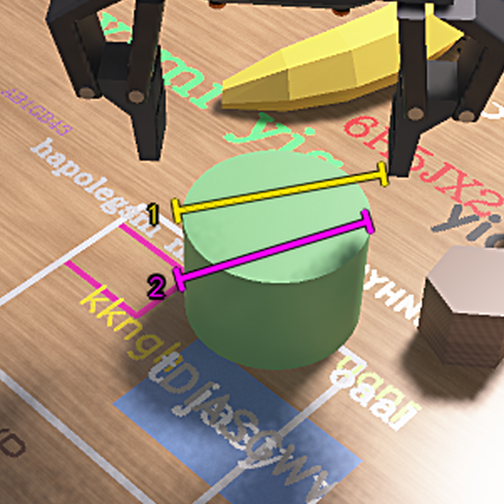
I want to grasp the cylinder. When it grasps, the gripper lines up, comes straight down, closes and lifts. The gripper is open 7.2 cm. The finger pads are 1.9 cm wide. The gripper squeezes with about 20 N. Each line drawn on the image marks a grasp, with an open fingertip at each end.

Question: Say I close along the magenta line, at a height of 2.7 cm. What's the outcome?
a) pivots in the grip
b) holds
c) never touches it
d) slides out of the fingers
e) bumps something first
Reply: b
